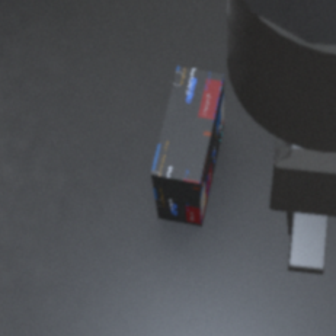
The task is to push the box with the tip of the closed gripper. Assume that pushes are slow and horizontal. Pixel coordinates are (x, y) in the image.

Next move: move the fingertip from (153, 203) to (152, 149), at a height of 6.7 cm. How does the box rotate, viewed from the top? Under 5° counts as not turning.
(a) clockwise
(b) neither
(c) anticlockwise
a
